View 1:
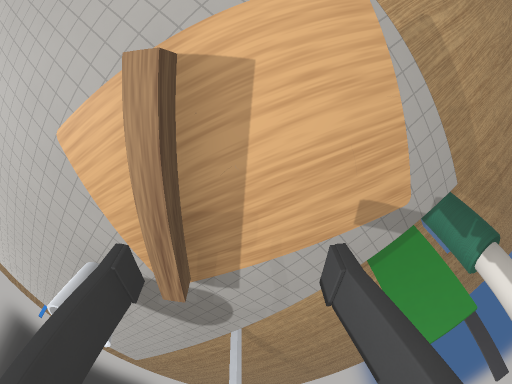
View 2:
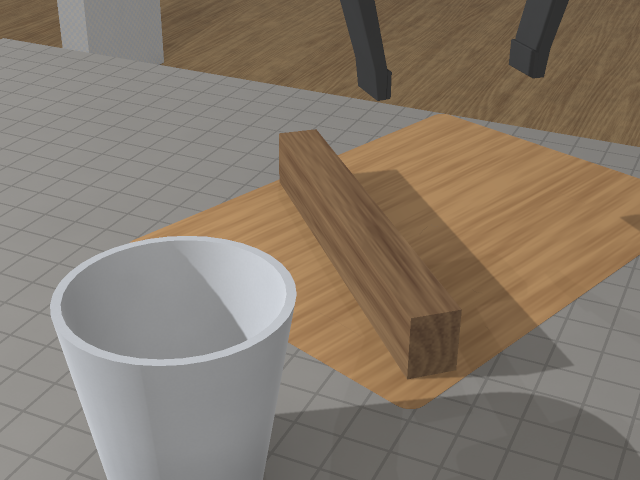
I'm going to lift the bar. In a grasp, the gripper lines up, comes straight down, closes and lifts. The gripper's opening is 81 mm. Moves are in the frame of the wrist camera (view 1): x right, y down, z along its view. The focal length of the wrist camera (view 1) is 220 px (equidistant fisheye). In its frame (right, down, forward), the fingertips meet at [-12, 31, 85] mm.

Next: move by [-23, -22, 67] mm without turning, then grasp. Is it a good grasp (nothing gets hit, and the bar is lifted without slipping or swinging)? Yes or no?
No
